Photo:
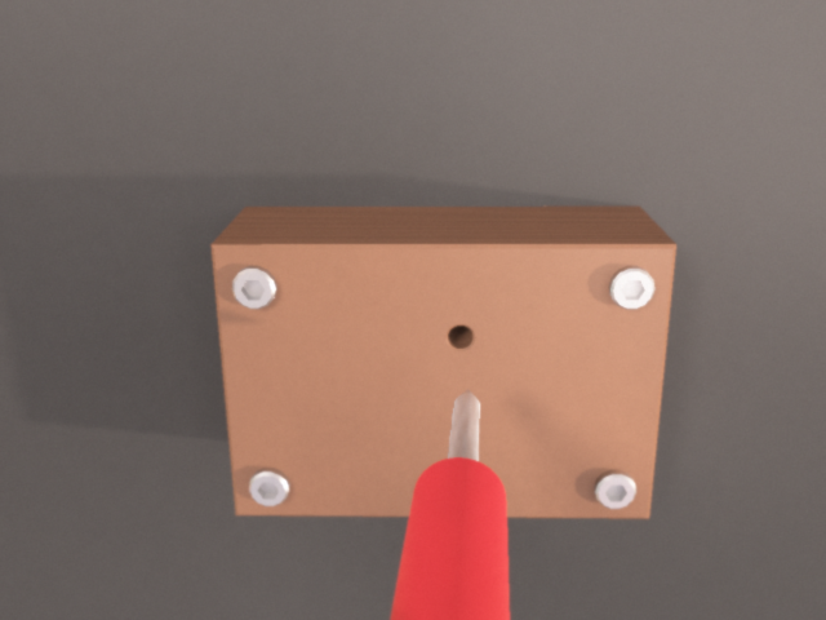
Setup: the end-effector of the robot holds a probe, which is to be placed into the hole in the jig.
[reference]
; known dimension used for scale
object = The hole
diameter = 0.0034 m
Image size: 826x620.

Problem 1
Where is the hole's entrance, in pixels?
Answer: (460, 337)

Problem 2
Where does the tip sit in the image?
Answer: (468, 391)

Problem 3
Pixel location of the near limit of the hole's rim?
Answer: (459, 326)

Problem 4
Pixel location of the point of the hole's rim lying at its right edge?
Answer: (473, 337)

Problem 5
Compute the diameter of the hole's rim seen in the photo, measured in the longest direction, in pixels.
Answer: 26 px

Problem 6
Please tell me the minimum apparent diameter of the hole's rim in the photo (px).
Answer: 24 px

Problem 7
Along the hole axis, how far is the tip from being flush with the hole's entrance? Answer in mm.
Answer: 15 mm

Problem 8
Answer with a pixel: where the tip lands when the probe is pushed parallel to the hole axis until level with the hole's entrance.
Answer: (464, 344)

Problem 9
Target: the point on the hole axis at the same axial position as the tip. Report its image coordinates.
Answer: (463, 384)

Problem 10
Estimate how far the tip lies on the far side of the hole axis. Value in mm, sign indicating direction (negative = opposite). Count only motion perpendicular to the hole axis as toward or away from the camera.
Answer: +1

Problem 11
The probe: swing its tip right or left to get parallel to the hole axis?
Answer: left

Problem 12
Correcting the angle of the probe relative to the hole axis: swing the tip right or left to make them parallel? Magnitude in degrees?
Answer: left, 3°

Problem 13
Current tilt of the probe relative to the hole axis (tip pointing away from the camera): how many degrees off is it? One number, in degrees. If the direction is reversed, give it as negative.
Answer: +3

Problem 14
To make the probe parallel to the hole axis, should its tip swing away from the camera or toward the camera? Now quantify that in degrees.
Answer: toward, 3°

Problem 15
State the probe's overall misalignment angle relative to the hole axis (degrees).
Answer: 5°
